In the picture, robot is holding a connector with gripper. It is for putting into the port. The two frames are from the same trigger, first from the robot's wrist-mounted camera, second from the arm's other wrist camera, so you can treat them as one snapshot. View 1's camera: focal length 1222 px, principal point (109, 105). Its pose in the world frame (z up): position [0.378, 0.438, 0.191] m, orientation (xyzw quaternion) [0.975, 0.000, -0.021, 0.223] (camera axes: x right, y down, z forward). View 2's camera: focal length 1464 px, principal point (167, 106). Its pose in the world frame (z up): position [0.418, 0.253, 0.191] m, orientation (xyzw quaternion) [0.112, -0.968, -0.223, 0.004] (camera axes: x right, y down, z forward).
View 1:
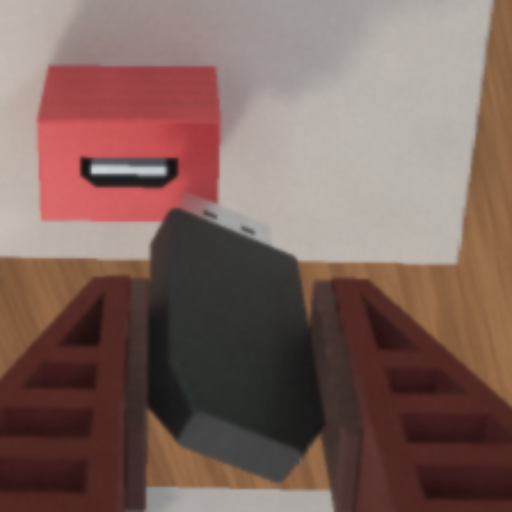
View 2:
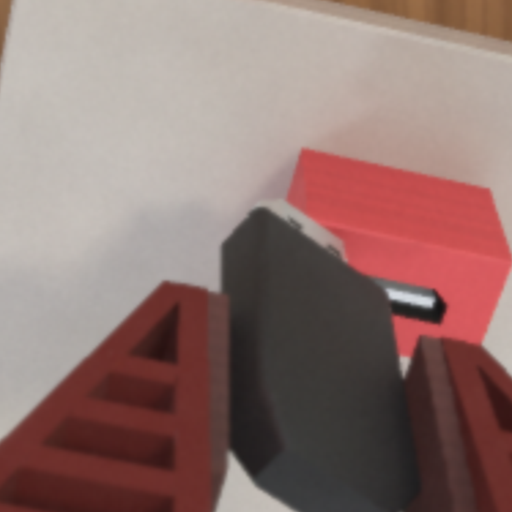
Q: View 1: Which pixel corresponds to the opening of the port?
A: (128, 172)

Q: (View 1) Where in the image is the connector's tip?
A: (221, 219)

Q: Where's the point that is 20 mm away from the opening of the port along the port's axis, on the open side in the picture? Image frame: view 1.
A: (124, 244)

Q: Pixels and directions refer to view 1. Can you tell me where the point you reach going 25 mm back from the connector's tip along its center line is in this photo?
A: (228, 317)

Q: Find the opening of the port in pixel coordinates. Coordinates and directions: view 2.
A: (392, 297)

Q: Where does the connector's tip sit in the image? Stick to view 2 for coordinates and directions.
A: (301, 231)

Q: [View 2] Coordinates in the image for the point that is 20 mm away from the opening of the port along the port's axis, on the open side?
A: (408, 391)

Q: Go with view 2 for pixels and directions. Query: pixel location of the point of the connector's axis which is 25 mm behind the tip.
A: (311, 346)

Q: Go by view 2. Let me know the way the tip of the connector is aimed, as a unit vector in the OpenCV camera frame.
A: [0.04, -0.43, 0.90]

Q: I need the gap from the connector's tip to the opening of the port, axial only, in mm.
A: 1.0

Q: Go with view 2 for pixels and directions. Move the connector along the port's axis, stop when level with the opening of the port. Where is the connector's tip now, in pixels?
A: (301, 227)

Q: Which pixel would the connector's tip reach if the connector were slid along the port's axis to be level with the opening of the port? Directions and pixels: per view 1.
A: (220, 216)

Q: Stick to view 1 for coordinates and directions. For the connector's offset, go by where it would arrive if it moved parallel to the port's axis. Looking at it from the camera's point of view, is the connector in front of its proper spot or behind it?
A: behind

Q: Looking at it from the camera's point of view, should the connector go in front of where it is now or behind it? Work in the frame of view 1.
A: front

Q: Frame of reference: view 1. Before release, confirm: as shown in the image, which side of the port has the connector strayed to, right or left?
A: Right

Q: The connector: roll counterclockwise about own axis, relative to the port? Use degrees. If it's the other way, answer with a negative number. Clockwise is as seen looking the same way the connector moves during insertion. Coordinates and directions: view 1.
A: -25

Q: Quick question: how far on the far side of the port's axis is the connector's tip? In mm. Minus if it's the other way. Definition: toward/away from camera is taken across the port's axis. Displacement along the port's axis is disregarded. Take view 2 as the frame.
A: -12.0

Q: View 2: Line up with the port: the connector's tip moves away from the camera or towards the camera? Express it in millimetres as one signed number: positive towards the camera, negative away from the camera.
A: -12.0
